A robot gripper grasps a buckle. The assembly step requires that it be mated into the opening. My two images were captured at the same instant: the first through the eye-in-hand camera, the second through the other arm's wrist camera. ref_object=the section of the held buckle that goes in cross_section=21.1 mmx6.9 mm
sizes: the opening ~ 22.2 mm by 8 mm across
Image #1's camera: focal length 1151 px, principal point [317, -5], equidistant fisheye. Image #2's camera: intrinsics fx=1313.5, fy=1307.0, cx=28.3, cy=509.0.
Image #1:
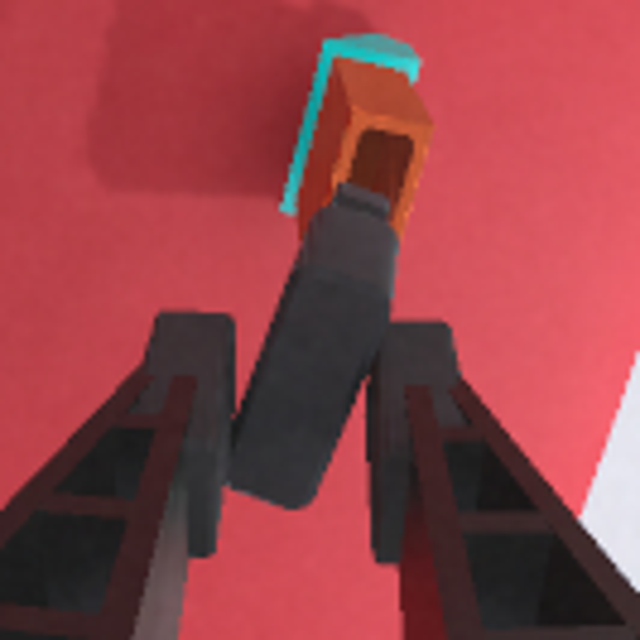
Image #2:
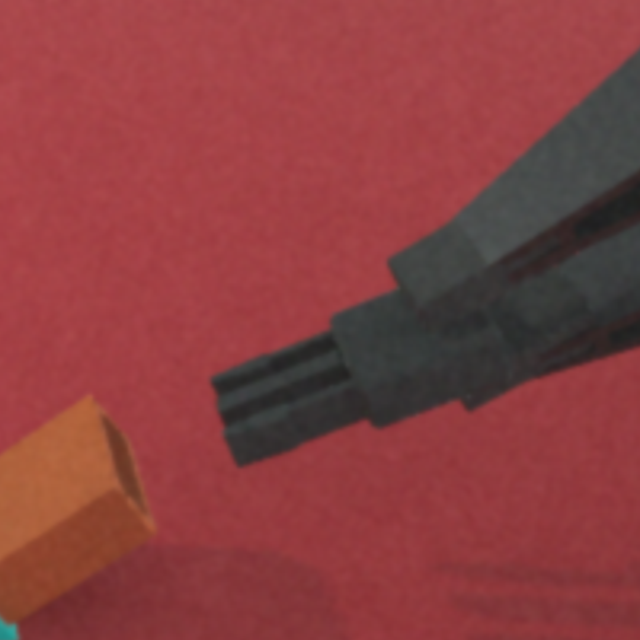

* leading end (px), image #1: [338, 256]
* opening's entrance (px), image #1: [369, 205]
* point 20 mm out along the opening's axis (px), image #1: [386, 265]
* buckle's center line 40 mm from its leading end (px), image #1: [303, 384]
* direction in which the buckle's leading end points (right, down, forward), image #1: [0.10, -0.08, 0.99]
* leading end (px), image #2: [223, 422]
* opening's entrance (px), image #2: [122, 461]
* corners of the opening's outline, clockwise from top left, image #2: [98, 408], [125, 438], [148, 517], [120, 486]
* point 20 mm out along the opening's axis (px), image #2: [227, 393]
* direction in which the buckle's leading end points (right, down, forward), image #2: [-0.90, 0.36, 0.25]
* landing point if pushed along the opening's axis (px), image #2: [139, 475]
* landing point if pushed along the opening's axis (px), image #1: [328, 207]
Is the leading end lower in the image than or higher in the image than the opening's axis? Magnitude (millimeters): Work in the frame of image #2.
lower, 3.5 mm
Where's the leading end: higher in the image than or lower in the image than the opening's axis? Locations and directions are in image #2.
lower
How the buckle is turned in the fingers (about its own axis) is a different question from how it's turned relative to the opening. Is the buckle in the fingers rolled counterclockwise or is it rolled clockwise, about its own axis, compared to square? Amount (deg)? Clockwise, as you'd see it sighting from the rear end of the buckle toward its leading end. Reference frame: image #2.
clockwise, 17°
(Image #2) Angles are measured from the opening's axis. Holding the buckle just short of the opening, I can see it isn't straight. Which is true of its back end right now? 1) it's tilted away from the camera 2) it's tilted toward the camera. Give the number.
1
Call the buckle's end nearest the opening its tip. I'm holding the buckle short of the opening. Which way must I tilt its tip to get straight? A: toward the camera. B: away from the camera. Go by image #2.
B
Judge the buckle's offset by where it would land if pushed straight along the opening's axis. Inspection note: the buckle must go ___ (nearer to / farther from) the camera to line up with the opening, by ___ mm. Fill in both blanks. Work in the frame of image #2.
Nearer to, 4.4 mm
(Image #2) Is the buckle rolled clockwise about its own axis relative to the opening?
yes
